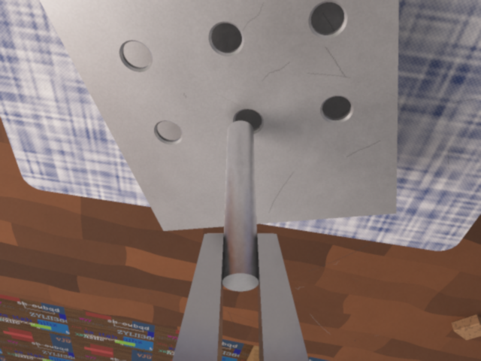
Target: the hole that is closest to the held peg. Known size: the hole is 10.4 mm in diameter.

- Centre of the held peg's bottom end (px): (240, 130)
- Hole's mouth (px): (248, 121)
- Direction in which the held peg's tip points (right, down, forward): [0.00, -0.73, 0.68]
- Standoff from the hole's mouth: 4.9 mm
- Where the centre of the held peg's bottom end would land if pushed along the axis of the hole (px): (241, 123)
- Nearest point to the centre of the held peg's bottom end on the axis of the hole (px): (247, 129)
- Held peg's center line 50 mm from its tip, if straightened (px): (220, 232)
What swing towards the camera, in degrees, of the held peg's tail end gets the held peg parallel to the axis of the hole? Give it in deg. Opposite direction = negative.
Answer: 4
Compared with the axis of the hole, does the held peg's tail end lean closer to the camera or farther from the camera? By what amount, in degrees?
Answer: Farther, 4°
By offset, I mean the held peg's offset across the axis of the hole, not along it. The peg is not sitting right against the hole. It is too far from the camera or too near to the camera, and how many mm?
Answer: Too far from the camera, by 1.4 mm.
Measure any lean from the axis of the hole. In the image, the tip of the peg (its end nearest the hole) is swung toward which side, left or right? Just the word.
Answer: left
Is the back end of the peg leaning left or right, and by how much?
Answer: Right, 7°
